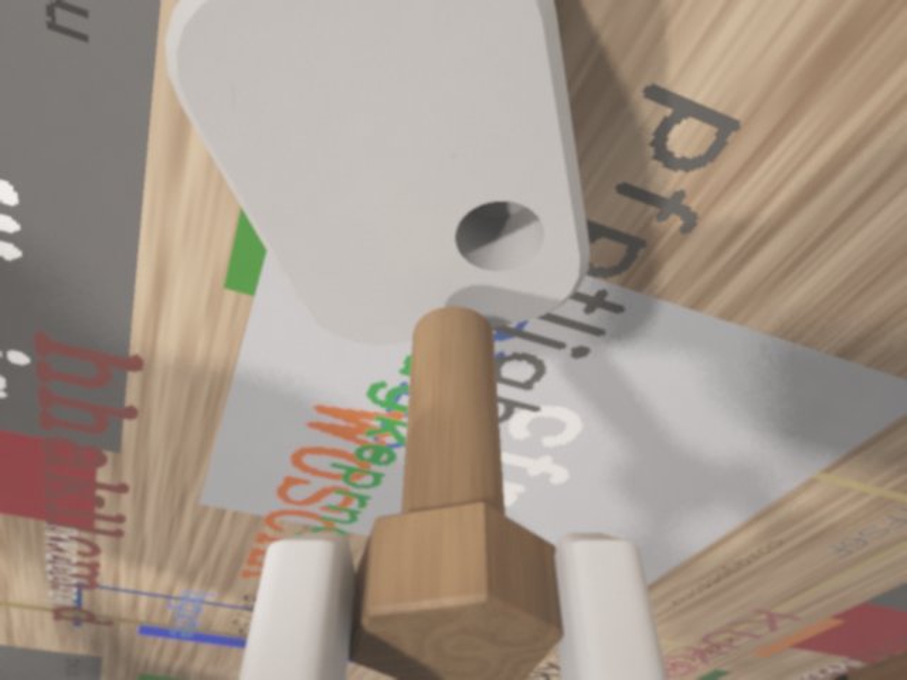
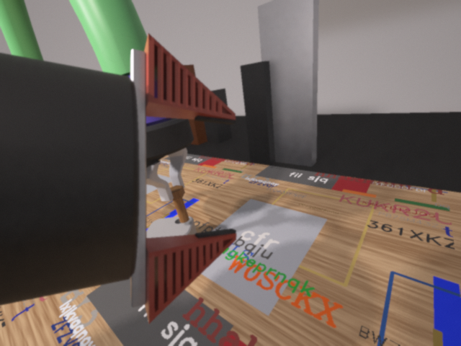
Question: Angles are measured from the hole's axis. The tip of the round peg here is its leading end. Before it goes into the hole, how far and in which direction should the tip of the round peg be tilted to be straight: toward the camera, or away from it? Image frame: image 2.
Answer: 3° away from the camera
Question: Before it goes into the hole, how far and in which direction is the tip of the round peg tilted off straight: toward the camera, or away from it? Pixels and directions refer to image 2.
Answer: 3° toward the camera
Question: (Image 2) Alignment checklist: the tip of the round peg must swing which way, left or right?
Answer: left
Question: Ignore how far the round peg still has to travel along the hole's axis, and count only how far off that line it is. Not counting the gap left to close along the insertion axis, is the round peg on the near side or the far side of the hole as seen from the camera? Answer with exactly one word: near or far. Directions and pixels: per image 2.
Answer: near
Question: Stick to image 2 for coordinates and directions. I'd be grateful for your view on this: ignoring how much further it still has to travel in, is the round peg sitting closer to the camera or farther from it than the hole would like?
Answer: closer
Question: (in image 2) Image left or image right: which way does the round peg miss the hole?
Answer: Image right
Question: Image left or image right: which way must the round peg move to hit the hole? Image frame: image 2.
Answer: Image left
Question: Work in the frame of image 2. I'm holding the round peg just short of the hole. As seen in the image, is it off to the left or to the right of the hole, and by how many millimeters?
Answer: To the right, 6.5 mm
